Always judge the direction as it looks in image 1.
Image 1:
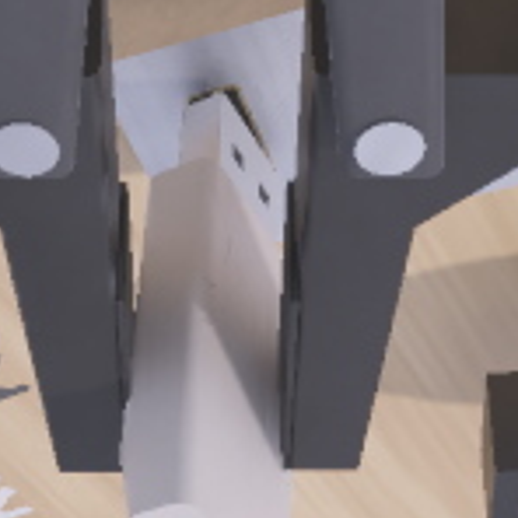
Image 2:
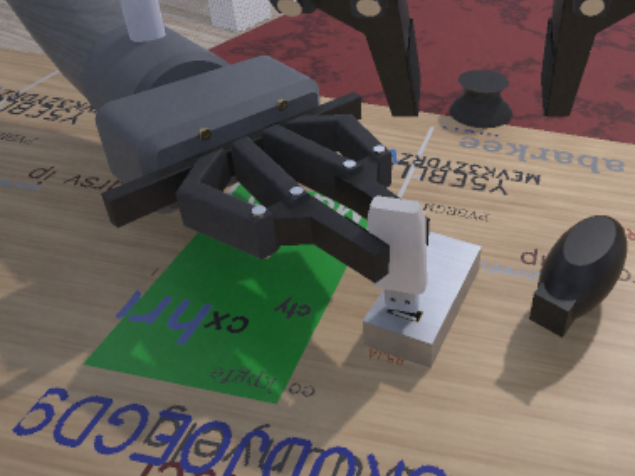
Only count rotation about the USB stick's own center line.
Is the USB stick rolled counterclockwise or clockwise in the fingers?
Counterclockwise

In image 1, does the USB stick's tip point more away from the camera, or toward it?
Away
